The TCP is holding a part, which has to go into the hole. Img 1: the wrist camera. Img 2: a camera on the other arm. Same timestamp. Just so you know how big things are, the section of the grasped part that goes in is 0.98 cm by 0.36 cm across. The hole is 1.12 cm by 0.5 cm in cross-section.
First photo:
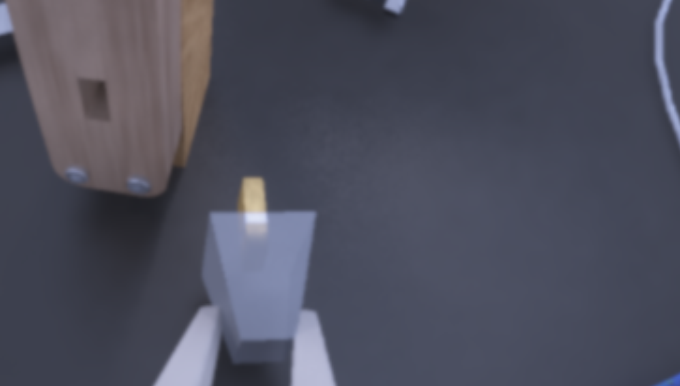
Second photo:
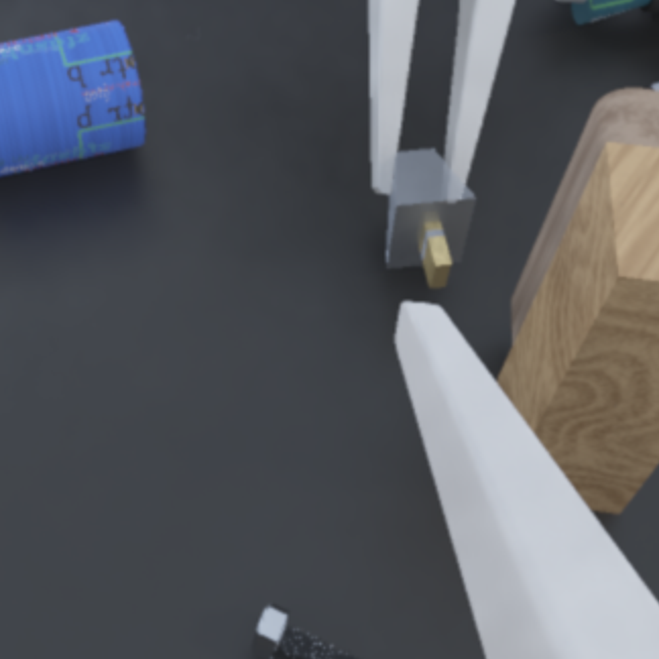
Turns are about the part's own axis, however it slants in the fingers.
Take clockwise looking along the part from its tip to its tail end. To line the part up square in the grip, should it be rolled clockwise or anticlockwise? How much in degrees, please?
10° clockwise
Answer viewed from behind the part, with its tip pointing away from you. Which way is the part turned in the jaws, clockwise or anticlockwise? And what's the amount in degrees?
10° clockwise
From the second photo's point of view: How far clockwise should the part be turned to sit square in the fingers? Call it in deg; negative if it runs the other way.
10
